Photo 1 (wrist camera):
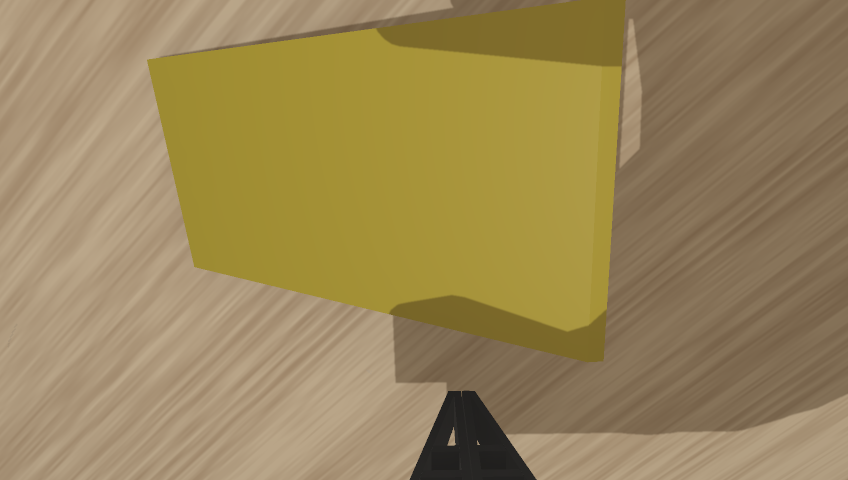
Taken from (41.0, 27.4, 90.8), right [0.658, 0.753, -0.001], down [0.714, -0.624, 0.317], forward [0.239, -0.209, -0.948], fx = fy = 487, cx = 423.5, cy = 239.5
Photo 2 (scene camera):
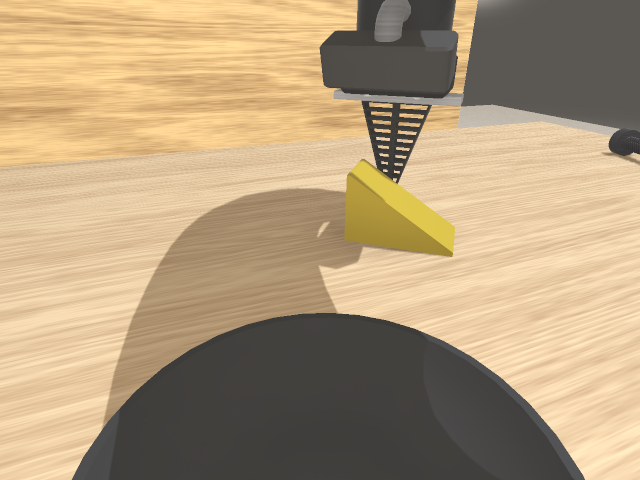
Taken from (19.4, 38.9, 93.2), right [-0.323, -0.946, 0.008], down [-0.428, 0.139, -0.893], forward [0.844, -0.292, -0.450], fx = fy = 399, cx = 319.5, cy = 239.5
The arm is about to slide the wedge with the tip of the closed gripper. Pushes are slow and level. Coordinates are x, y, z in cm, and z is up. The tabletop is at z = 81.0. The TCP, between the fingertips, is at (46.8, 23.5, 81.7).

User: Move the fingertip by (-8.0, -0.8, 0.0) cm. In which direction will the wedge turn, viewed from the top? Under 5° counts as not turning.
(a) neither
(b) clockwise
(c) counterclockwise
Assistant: b

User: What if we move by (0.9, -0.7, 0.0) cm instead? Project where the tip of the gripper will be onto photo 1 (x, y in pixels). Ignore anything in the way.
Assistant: (462, 450)

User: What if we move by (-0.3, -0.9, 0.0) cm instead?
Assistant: (420, 421)

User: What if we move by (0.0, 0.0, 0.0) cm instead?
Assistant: (461, 406)

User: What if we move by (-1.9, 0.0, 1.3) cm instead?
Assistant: (403, 386)
